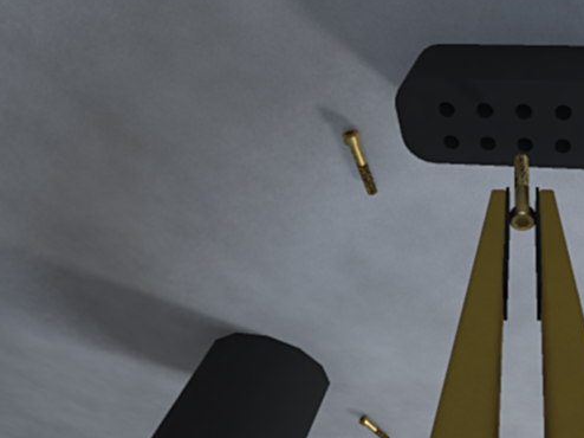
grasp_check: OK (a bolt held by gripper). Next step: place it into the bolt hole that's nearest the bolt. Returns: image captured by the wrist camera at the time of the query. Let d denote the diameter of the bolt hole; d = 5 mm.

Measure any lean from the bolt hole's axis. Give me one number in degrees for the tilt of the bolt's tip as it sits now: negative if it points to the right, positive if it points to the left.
+7°
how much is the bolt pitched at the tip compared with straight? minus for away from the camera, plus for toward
-2°
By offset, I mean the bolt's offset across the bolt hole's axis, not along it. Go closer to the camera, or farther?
Farther.
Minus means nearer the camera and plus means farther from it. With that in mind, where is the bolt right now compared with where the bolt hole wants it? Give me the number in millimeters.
-1.1 mm
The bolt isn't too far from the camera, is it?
No, it isn't.
